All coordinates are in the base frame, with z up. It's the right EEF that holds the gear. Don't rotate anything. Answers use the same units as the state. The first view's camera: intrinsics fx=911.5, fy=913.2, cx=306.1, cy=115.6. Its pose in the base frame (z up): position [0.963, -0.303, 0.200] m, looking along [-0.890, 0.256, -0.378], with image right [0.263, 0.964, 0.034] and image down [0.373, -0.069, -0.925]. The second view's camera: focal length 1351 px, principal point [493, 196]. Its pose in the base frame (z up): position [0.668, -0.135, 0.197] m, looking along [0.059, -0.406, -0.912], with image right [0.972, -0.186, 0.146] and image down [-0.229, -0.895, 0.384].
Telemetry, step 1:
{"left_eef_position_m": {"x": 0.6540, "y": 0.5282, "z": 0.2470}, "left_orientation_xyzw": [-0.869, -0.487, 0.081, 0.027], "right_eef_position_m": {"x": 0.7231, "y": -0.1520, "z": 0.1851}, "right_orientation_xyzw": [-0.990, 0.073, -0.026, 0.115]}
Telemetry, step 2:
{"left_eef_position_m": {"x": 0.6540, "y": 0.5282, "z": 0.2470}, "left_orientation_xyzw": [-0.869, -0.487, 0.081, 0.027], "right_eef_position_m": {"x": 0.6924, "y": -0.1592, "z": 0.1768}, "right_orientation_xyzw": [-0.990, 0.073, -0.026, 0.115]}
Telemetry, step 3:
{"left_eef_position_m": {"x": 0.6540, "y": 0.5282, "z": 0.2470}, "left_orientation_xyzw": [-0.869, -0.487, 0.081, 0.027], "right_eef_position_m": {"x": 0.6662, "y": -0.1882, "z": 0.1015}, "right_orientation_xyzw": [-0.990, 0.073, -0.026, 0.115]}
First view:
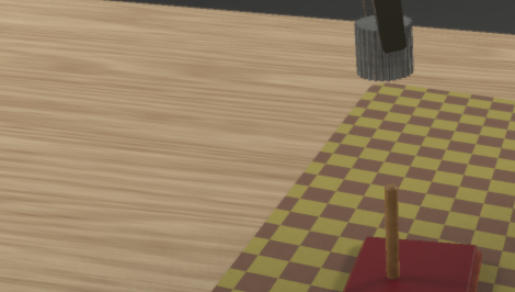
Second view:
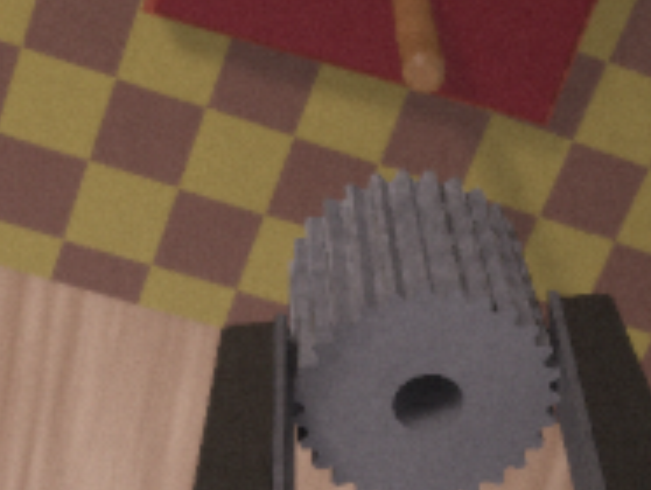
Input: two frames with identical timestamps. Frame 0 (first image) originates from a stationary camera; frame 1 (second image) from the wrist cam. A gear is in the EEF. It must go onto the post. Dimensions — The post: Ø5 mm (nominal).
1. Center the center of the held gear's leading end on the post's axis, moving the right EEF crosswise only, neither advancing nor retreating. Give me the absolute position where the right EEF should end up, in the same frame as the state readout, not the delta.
{"x": 0.6710, "y": -0.1886, "z": 0.1017}
